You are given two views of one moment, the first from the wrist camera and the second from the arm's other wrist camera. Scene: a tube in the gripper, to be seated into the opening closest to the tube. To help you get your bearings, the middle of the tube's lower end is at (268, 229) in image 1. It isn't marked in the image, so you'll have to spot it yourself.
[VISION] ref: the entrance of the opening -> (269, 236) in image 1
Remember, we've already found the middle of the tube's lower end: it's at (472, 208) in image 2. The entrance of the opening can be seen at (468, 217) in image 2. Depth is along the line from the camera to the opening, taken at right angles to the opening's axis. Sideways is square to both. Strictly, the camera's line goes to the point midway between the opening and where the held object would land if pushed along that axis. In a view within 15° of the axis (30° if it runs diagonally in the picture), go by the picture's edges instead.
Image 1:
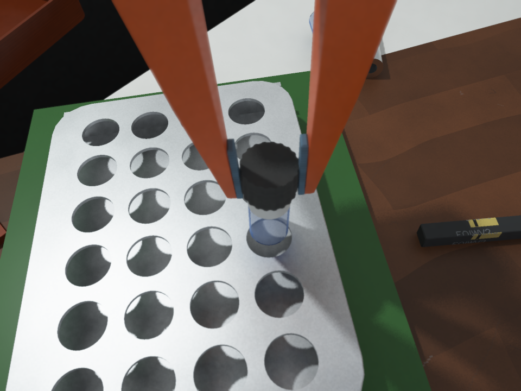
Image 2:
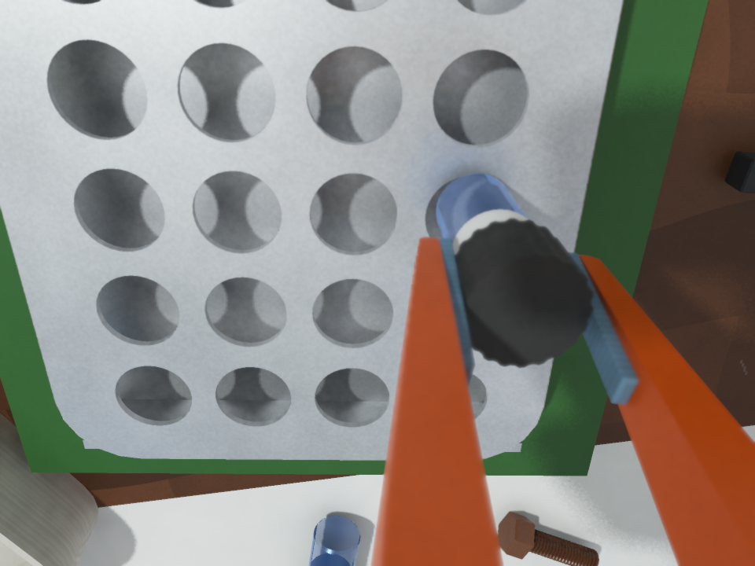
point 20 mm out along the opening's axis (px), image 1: (267, 210)
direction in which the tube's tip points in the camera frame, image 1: [0.01, 0.57, 0.82]
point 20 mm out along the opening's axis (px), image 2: (484, 259)
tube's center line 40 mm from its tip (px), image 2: (524, 306)
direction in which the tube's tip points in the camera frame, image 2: [-0.06, -0.48, 0.88]
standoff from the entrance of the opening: 1.4 mm
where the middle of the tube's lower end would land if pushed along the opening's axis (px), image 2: (471, 205)
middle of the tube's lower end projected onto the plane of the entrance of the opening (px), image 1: (268, 231)
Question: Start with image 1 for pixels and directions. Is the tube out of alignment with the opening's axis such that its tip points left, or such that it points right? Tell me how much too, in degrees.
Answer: left, 3°
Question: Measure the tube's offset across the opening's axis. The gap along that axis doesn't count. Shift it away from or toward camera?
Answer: Toward
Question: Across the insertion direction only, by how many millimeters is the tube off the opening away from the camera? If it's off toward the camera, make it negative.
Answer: +2.7 mm
